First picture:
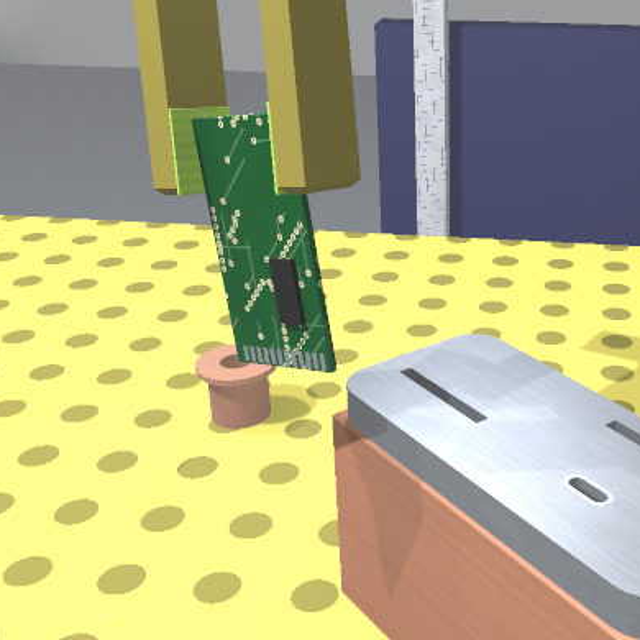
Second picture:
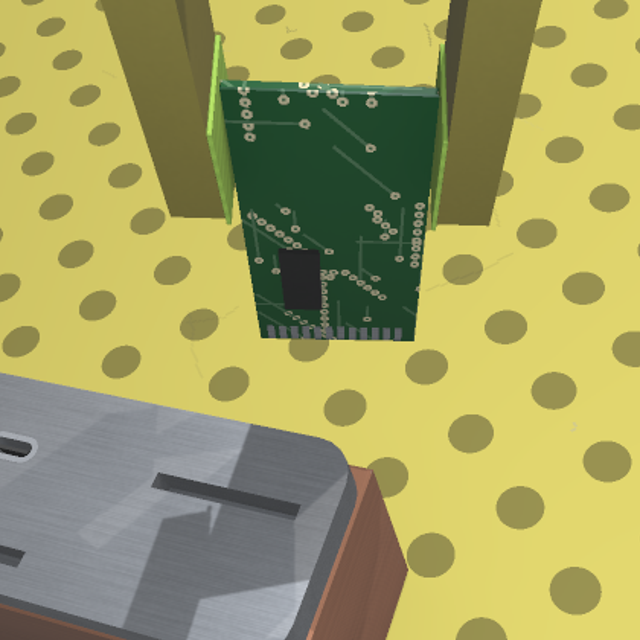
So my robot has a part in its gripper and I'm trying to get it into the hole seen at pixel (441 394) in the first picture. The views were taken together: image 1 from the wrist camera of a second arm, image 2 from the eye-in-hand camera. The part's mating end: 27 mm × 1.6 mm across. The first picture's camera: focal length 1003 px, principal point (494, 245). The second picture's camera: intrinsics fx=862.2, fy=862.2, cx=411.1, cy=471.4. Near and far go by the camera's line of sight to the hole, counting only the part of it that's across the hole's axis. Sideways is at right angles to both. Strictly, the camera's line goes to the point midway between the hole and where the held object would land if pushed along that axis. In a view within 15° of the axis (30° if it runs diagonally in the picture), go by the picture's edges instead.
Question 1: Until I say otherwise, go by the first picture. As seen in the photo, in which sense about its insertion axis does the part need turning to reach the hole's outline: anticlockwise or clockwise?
clockwise

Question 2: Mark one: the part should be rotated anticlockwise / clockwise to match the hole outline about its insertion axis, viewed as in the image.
clockwise

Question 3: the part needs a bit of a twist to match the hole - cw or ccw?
cw

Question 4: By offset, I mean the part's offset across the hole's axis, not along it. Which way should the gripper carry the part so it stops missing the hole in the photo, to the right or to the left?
It should carry it to the right.

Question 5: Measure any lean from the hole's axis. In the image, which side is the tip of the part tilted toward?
Right

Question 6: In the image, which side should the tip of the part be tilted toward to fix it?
Left

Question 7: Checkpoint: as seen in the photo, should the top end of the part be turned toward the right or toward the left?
right

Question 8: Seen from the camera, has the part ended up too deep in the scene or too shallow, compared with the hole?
Too shallow

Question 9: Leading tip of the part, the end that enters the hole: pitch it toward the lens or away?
Away

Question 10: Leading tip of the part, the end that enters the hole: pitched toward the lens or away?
Toward the lens

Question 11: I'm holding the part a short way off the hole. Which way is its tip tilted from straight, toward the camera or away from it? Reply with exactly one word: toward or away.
toward
